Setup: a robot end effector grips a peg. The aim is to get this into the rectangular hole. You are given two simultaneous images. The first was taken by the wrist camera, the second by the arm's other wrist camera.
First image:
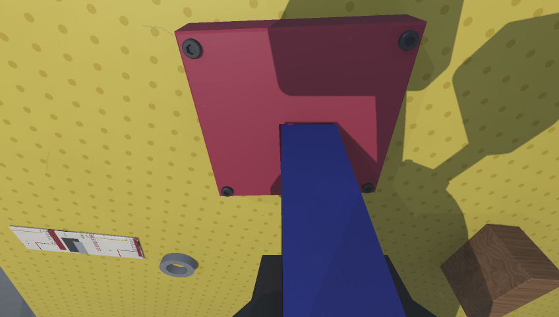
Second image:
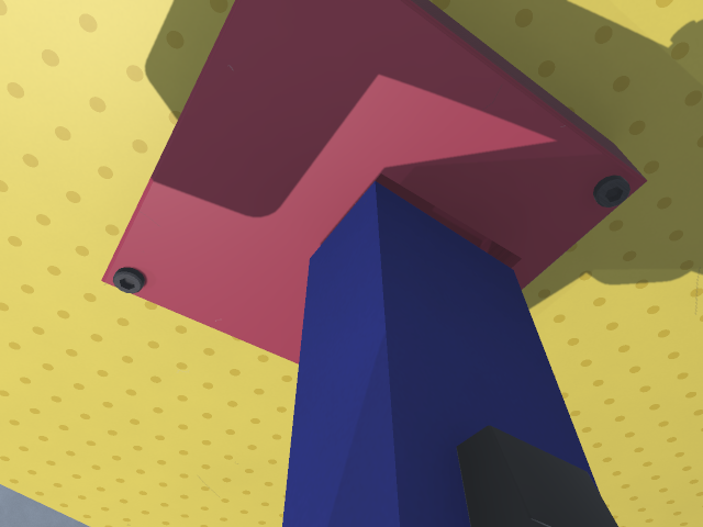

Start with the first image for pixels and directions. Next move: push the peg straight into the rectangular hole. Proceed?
Not yet. Roll the peg 2 degrees anticlockwise, as seen from its tail end. Move the peg 2.7 mm further from the camera. Then guide it straight in.
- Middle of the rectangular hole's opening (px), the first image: (304, 157)
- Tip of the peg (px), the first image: (305, 159)
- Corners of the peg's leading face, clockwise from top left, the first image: (281, 124), (336, 124), (325, 187), (281, 187)
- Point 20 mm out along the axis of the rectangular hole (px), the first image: (308, 186)
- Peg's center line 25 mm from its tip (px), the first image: (311, 198)
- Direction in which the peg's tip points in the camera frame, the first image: [0.00, -0.62, 0.78]
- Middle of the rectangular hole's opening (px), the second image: (420, 256)
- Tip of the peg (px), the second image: (412, 264)
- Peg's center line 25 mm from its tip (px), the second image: (425, 350)
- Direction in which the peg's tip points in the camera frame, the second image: [0.00, -0.62, 0.78]
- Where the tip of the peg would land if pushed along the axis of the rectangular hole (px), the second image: (410, 251)
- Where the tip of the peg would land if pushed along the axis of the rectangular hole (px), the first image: (304, 153)

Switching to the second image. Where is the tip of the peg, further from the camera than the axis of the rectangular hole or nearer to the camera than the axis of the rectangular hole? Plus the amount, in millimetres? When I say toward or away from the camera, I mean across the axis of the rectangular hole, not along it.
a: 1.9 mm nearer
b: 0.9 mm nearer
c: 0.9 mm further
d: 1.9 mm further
a

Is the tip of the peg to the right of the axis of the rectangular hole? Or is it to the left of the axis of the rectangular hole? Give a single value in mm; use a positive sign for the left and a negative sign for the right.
1.9

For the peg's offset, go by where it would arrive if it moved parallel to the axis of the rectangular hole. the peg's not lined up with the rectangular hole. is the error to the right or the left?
to the left
